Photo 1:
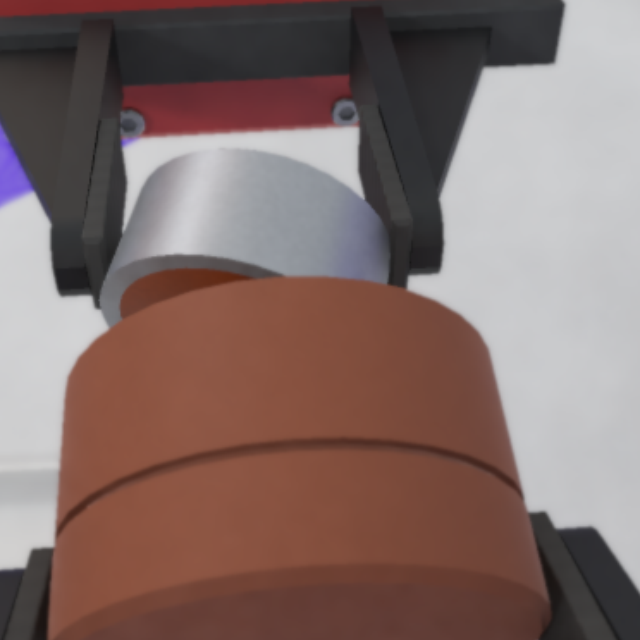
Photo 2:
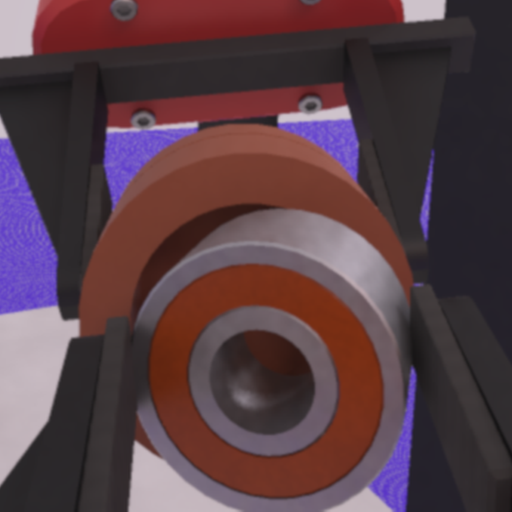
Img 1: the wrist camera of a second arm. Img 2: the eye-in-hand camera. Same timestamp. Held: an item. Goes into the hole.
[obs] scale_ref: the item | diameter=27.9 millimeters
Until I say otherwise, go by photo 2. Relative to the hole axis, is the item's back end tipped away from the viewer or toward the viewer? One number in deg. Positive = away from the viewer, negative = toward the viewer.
-3
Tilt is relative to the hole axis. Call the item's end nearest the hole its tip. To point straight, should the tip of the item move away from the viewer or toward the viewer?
toward
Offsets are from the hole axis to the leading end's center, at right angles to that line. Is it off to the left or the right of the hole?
right
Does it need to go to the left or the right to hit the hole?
left
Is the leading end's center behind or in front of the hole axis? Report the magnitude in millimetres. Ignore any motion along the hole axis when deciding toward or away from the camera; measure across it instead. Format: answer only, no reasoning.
0.6 mm in front
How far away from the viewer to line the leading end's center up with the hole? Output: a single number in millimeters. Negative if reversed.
0.6
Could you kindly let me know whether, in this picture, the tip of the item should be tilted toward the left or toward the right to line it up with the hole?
The tip should be tilted toward the left.
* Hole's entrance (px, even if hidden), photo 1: [280, 399]
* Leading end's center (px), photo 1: [233, 338]
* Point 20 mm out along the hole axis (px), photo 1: [267, 236]
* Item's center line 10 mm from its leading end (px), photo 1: [257, 257]
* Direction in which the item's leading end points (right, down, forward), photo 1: [-0.22, 0.80, -0.56]
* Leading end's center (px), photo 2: [288, 330]
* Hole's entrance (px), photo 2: [249, 319]
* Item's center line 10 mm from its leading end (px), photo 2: [268, 368]
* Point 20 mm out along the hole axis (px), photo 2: [259, 400]
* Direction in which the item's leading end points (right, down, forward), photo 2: [0.23, -0.09, 0.97]
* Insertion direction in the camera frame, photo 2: [-0.06, -0.09, 0.99]
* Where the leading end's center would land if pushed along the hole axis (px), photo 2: [283, 308]
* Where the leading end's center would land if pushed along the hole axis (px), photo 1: [236, 397]
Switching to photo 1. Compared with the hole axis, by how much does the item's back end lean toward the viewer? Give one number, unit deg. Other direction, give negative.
1
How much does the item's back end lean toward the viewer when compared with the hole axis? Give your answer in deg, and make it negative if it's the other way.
1
